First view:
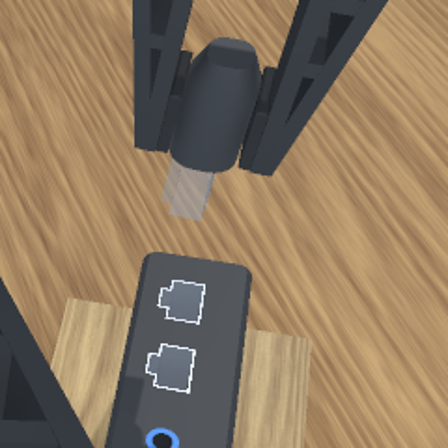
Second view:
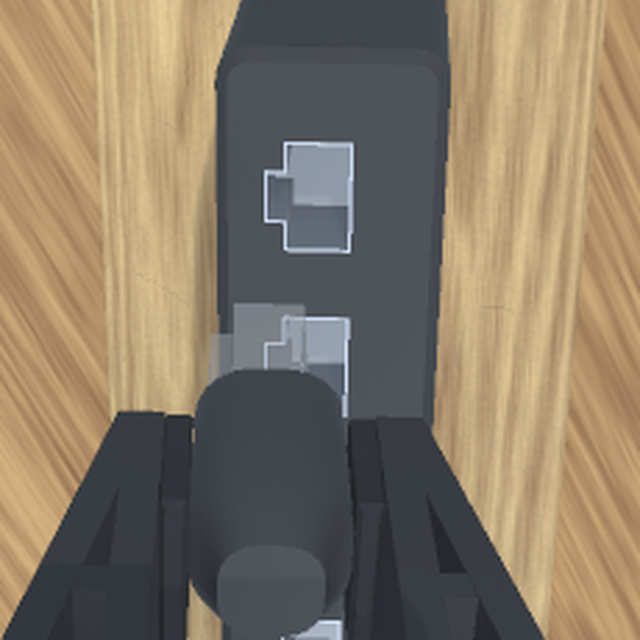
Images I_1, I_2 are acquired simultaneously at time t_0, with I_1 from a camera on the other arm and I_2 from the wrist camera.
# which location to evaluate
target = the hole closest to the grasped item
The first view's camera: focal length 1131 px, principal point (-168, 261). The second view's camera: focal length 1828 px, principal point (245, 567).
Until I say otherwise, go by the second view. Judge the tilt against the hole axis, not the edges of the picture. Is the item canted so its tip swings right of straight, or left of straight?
Left
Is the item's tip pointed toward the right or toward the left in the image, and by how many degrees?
Toward the left, 5.0°
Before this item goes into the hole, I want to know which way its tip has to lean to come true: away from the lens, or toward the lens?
Away from the lens
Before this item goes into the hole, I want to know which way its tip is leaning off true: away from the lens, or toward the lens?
Toward the lens
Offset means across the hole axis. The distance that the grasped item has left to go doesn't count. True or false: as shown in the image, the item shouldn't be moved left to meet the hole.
True
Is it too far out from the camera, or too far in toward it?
Too far out from the camera, 4.2 mm.
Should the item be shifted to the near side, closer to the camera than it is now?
Yes
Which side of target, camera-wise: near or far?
Far.
